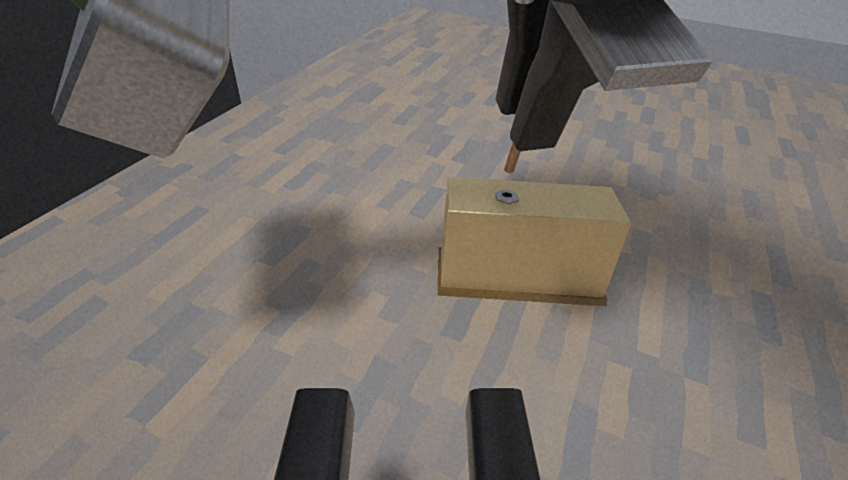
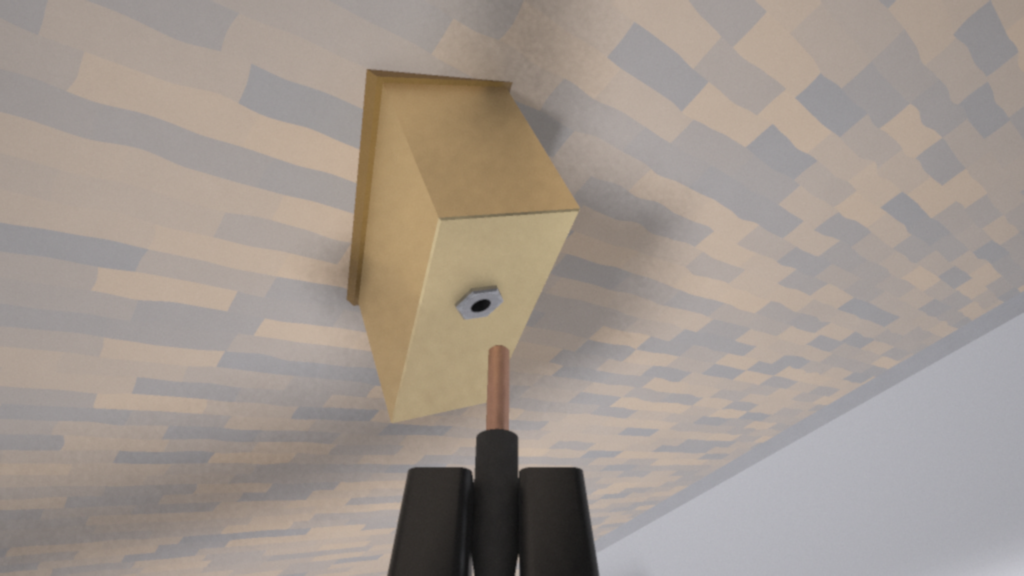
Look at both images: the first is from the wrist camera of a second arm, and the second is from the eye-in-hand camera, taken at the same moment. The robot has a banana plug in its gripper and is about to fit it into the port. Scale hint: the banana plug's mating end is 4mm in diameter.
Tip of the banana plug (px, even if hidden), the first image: x=508, y=170
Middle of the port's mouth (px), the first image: x=507, y=195
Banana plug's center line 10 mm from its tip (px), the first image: x=514, y=152
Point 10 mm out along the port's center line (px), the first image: x=511, y=173
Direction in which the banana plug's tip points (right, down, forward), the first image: [-0.07, 0.53, 0.84]
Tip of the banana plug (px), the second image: x=499, y=348
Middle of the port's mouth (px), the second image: x=480, y=305
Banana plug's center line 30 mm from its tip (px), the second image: x=495, y=510
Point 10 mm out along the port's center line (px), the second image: x=497, y=346
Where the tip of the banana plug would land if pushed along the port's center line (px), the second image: x=479, y=302
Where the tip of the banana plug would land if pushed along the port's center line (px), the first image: x=504, y=195

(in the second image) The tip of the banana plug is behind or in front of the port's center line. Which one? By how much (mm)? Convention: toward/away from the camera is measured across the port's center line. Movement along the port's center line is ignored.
In front, 1.3 mm

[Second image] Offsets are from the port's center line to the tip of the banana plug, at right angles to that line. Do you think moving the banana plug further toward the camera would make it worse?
Yes

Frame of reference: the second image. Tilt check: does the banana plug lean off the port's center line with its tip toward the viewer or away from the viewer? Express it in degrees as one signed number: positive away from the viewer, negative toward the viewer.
8

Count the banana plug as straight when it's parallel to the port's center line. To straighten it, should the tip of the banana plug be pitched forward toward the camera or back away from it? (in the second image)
The tip should be pitched forward toward the camera.

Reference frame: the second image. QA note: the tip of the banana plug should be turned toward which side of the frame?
Left

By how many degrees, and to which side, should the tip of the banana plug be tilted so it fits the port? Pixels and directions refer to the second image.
20° to the left
